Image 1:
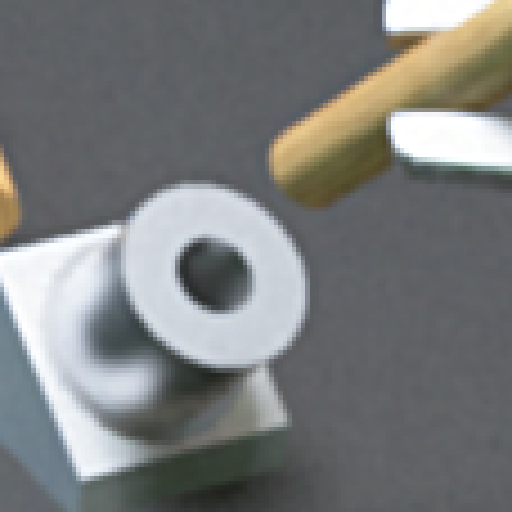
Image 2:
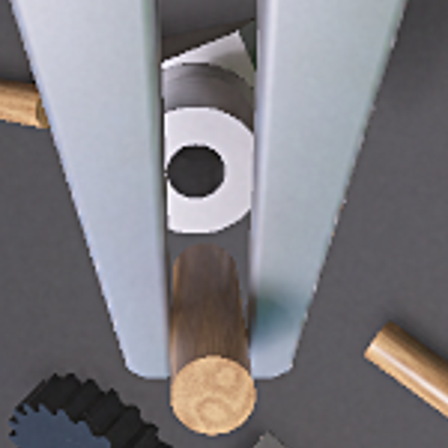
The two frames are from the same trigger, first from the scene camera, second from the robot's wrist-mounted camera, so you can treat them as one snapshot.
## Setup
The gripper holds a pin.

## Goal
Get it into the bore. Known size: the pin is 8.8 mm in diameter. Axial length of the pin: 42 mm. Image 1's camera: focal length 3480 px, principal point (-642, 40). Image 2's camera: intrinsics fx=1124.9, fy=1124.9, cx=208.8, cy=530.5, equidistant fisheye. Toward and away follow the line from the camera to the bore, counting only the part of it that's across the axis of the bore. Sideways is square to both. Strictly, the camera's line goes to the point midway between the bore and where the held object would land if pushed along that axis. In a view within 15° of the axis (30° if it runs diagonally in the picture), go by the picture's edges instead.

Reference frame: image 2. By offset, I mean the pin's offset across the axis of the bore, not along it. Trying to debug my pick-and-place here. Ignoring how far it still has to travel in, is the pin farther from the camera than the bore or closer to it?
Farther
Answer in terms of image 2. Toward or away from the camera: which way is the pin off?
Away from the camera
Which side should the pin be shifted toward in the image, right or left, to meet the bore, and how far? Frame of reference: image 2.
Left, 1.1 mm
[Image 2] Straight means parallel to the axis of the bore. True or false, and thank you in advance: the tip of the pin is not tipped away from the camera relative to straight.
False
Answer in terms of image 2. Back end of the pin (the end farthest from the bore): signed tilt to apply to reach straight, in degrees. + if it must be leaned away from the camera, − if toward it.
7°
